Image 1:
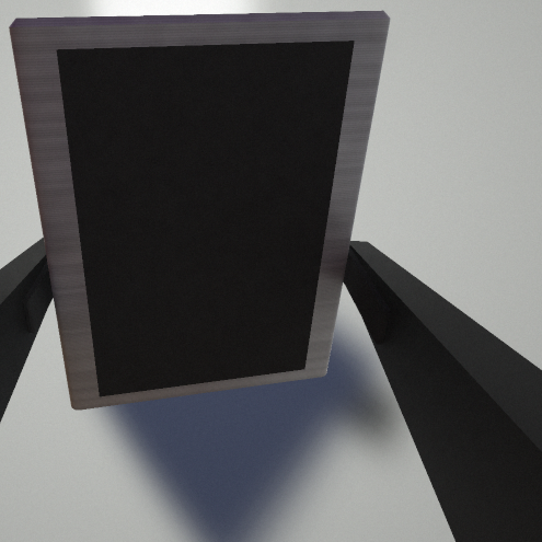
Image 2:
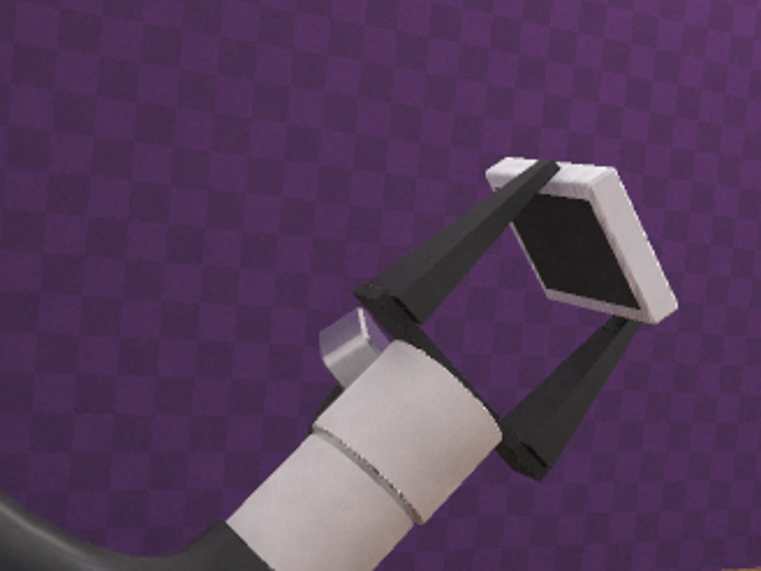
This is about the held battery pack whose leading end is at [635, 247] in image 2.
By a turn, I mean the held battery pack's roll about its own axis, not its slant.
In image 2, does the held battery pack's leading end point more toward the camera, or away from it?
toward

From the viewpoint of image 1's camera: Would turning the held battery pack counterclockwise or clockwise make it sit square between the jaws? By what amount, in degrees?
12° clockwise
